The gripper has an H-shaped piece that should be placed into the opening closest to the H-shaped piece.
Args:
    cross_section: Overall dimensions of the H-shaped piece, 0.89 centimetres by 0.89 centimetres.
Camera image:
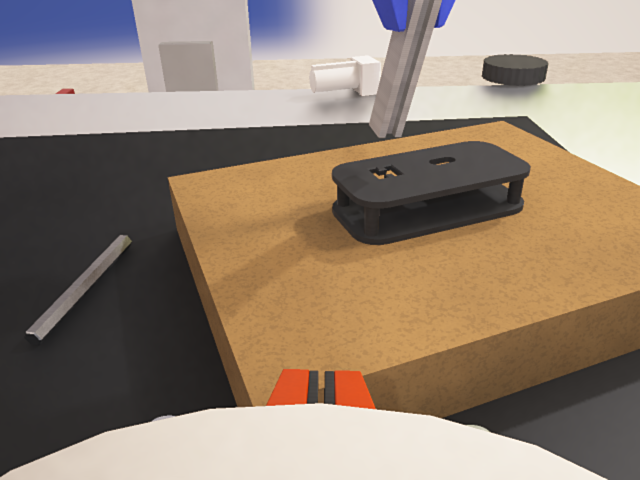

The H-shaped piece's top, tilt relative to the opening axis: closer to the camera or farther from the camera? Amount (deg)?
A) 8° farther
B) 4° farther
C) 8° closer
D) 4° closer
C
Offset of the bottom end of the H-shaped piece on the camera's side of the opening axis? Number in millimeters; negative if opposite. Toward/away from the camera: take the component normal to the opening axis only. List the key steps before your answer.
Leading end at x=384, y=131, opening at x=385, y=171
Gap along the axis ≈ 14.5 mm
Pushed straight in, it lands at x=383, y=169
Its miss has a component of 1.9 px farther from the camera
Scale that way ≈ 1.11 px/mm
Offset = 1.9 / 1.11 = 1.7 mm
Answer: -1.7
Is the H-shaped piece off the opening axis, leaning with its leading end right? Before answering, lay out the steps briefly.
Leading end at x=384, y=131
30 mm back along its center line: x=407, y=49
If it were straight, that would be at x=388, y=43
The difference has a component of 19.2 px right
At about 3.12 px/mm, that's 19.2 / 3.12 = 6.2 mm
Its top leans asin(6.2 / 30) = 12° that way, so its leading end points left
Answer: no
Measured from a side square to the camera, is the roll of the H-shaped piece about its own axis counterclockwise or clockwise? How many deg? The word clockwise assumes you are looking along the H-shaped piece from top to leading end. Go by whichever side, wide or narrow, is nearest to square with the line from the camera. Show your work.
Across its leading end, its midline runs from x=374, y=132 to x=394, y=131
Square to the camera, that would run from x=373, y=128 to x=395, y=134
So it's rolled about 32° counterclockwise
Answer: counterclockwise, 32°
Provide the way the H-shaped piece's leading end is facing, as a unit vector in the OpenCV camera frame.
[-0.16, 0.75, 0.64]
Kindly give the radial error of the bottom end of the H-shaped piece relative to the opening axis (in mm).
1.9 mm
